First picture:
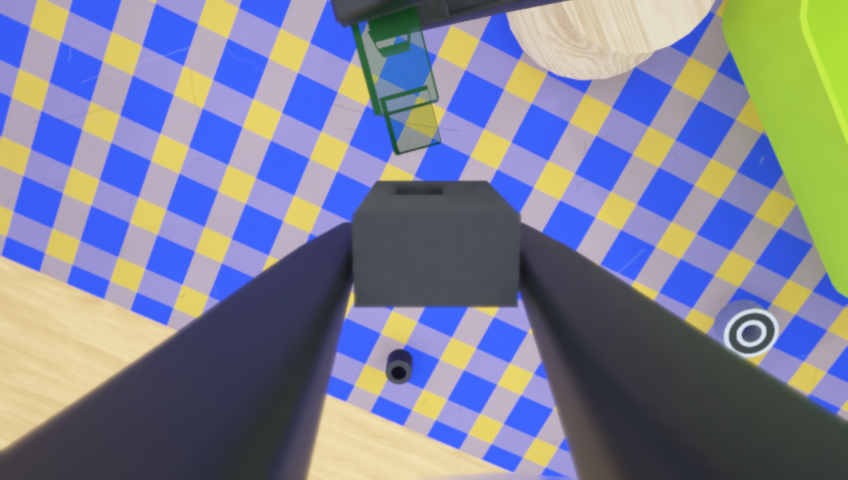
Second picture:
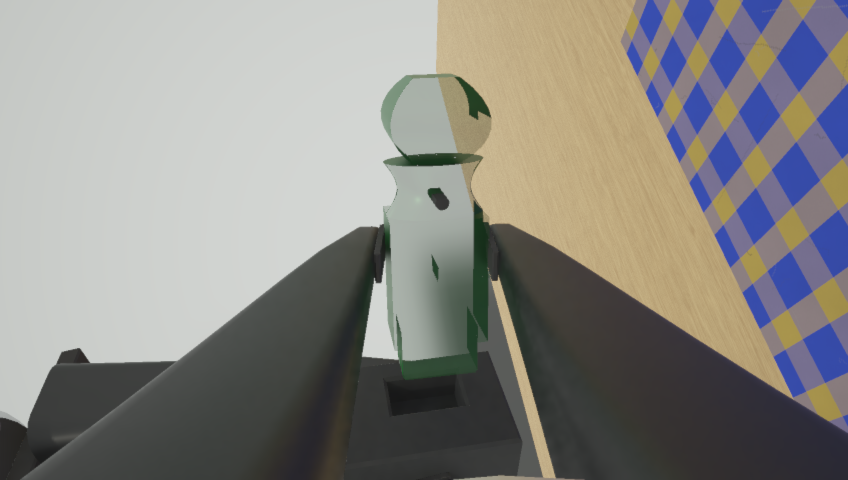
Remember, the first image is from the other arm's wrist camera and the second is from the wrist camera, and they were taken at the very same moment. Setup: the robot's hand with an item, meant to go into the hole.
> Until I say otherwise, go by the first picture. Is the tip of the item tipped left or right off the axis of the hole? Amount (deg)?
Right, 15°
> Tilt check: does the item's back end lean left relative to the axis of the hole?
Yes
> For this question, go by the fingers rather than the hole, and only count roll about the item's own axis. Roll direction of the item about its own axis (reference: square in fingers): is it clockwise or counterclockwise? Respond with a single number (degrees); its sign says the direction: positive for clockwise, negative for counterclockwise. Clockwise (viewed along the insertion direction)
-9
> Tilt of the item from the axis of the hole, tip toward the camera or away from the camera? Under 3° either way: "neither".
neither
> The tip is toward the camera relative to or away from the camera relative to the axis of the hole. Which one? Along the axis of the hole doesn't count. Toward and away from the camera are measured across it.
Away
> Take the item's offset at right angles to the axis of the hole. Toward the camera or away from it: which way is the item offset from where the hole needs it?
Away
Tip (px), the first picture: (419, 148)
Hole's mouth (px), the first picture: (418, 189)
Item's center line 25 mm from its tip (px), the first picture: (386, 24)
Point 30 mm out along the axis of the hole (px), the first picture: (418, 34)
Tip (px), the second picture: (436, 365)
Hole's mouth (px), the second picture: (425, 391)
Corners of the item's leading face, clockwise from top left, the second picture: (399, 358), (465, 351), (475, 372), (405, 380)
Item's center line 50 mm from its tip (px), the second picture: (433, 136)
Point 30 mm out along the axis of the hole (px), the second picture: (427, 288)
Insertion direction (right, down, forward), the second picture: [-0.01, 0.82, 0.57]
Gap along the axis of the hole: 8 mm
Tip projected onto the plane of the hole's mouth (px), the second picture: (435, 390)
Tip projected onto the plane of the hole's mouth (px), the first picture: (419, 187)
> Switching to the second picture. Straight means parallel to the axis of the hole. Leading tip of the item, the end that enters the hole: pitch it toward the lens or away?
Away
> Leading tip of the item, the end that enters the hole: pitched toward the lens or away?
Toward the lens
